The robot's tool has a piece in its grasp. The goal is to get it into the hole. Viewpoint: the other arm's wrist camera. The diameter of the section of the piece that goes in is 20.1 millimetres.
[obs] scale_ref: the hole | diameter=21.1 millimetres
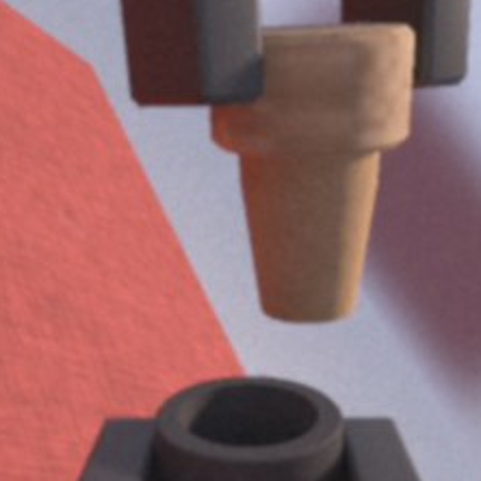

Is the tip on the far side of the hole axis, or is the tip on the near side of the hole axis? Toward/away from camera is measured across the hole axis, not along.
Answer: far side
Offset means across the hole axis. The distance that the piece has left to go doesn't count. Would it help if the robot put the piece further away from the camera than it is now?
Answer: No
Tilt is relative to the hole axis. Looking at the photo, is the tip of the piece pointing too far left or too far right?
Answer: It's pointing too far right.
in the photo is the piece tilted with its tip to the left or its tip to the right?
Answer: right
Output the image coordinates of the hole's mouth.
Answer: [249, 413]
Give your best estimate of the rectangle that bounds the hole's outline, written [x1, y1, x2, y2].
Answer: [179, 384, 318, 447]
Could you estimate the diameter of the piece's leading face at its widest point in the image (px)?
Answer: 94 px
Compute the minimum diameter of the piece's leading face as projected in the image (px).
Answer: 33 px
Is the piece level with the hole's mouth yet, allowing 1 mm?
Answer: no
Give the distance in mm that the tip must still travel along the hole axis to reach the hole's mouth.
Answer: 11.6 mm
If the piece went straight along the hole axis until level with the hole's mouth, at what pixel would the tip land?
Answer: [305, 373]
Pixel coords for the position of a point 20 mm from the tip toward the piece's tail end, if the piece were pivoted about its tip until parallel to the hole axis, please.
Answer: [312, 177]
